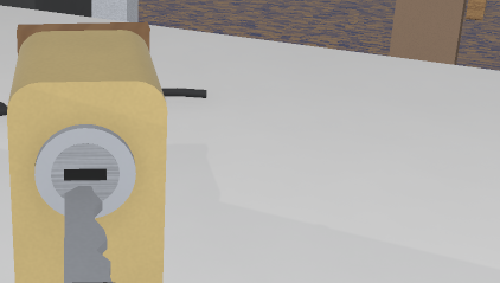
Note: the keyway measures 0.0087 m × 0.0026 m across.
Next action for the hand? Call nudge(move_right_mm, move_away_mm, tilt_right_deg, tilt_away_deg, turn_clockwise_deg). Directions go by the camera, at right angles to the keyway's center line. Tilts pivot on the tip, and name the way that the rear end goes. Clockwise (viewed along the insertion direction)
nudge(0.2, 0.0, 0, 0, 0)
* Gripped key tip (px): [84, 189]
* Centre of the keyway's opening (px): [85, 174]
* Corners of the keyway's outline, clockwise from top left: [63, 169], [106, 168], [106, 180], [63, 180]
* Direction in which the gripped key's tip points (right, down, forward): [0.00, -0.32, 0.95]
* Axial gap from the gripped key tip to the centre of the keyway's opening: 6.5 mm
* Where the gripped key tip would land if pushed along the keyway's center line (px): [84, 174]
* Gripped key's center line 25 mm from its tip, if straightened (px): [88, 262]
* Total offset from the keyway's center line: 0.2 mm
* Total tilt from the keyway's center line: 0 degrees
